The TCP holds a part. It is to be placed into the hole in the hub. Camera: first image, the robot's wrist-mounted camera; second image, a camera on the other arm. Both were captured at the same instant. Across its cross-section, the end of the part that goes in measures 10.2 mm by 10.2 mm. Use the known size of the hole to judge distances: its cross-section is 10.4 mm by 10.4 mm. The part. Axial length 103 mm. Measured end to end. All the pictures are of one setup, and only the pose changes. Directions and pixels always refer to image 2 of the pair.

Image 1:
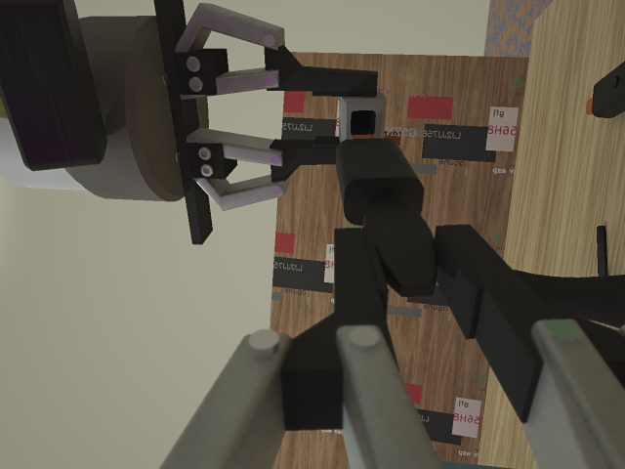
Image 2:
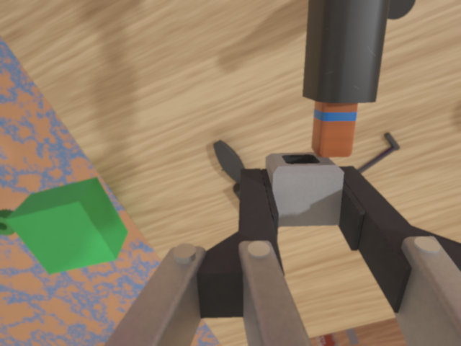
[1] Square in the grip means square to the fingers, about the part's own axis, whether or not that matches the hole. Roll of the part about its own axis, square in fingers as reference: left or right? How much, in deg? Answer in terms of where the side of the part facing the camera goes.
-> 0 degrees
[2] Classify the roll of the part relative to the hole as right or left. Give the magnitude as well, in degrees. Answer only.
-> 1 degree right
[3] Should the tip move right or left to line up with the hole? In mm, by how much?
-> 8.9 mm left
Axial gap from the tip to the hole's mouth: 1.6 mm

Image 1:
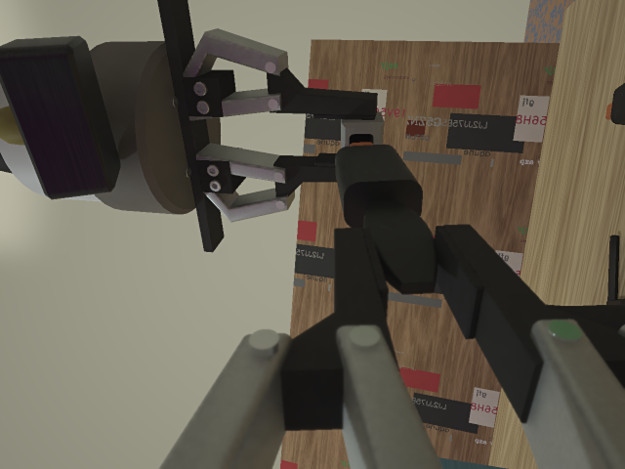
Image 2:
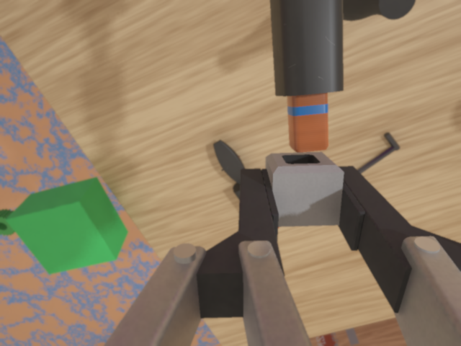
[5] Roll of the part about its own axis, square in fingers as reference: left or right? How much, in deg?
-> 1 degree right
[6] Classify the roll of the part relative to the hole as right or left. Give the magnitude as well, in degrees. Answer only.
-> 1 degree right
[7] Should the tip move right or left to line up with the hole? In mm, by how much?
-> 2.2 mm left
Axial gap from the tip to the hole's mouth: 3.3 mm

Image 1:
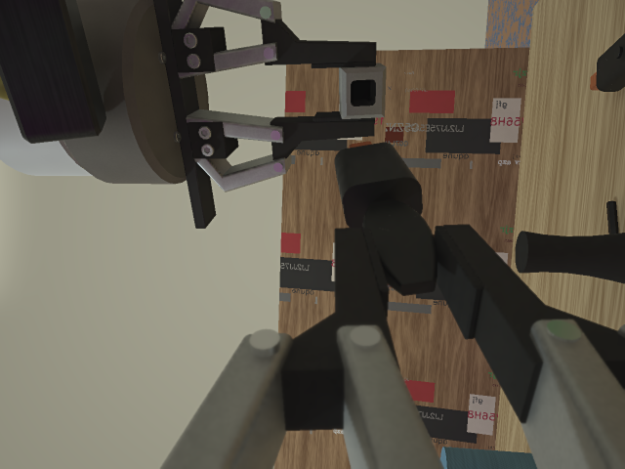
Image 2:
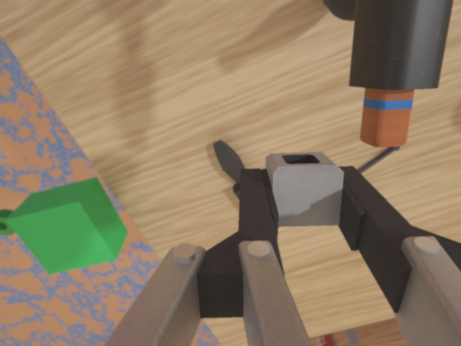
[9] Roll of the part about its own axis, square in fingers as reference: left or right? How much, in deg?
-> 8 degrees right
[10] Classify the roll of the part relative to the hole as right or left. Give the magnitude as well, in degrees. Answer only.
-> 7 degrees right
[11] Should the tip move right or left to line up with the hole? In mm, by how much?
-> 23.1 mm left
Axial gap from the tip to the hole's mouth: 4.6 mm

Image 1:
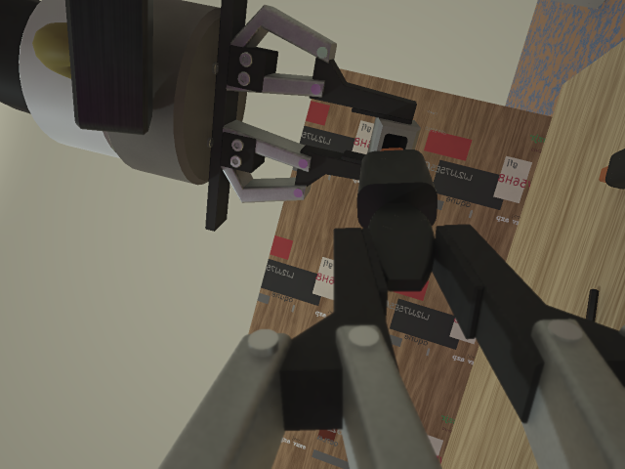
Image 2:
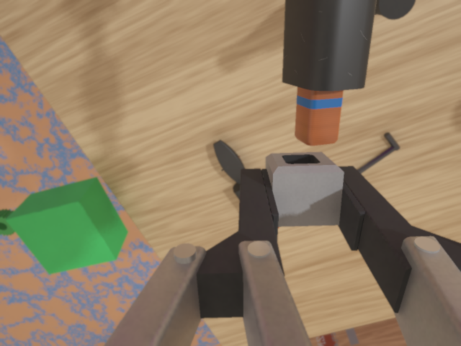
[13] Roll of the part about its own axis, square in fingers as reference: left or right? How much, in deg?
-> 3 degrees right
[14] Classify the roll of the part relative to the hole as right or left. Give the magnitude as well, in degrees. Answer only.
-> 15 degrees right
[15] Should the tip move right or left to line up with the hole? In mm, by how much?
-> 4.2 mm left
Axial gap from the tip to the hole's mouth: 6.0 mm
